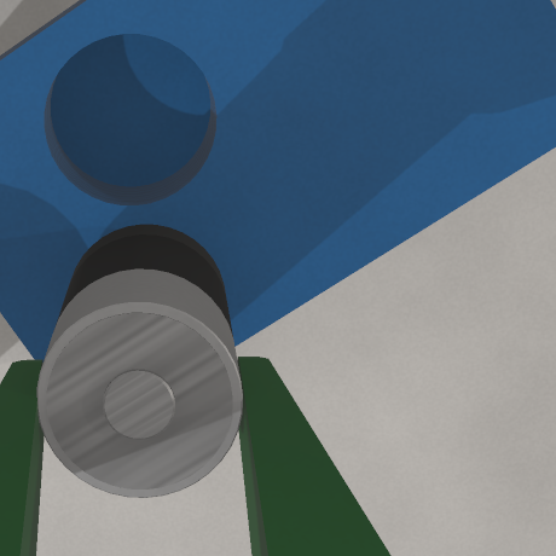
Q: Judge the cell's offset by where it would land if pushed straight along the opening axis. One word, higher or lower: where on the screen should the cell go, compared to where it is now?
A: higher
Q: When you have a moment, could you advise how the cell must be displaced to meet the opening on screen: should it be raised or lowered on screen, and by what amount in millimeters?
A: Raised, 29.1 mm
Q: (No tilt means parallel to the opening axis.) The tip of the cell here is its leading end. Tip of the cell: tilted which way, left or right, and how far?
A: 2° to the right
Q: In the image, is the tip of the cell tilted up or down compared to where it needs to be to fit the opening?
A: down
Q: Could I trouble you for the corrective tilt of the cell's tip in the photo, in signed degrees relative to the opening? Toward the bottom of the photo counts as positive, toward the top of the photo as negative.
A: -2°
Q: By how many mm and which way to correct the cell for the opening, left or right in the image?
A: 3.0 mm left
